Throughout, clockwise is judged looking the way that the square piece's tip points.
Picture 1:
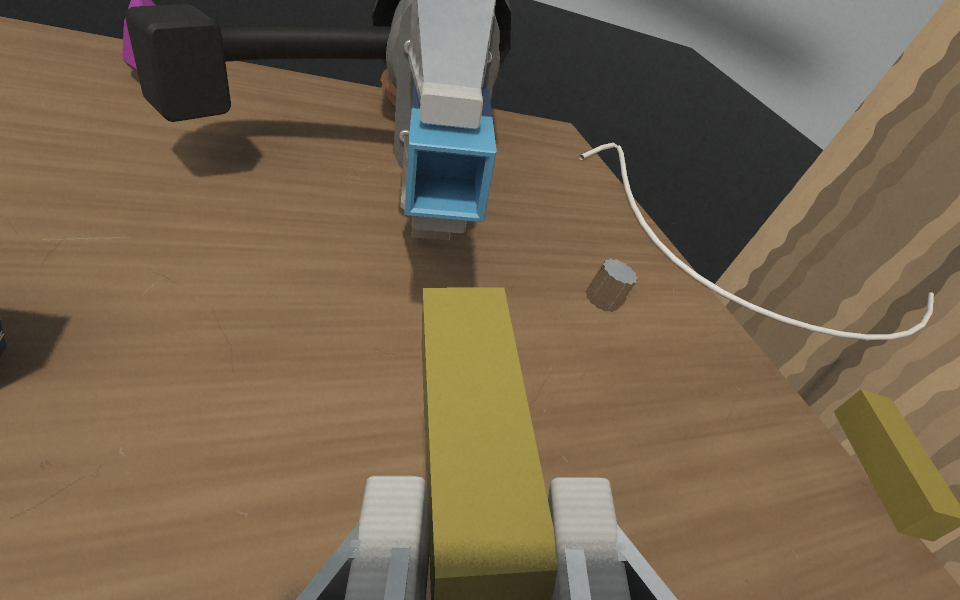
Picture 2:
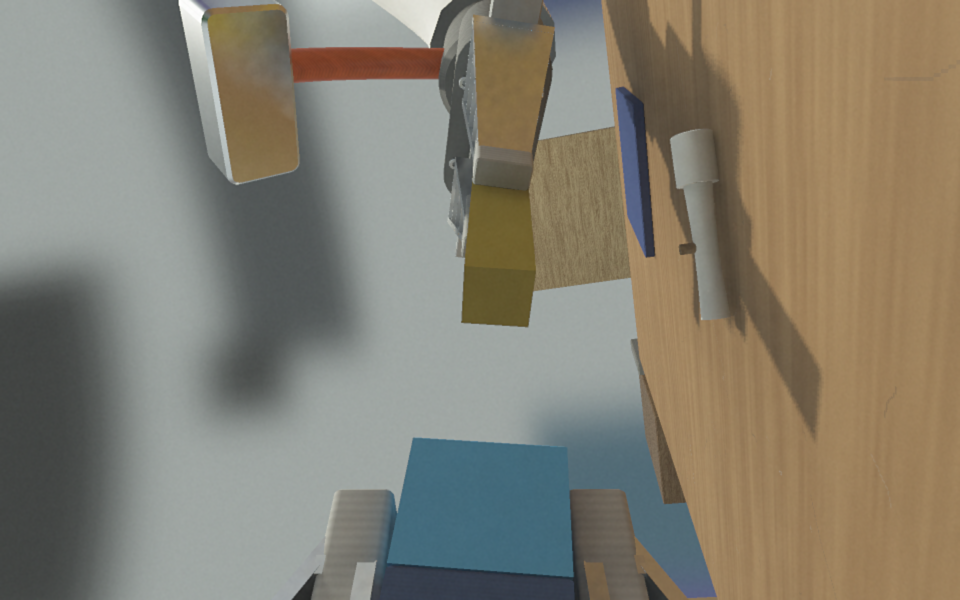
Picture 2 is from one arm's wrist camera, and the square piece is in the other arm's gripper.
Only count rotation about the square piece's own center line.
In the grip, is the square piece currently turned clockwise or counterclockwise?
clockwise
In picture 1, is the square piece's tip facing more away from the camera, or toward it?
away
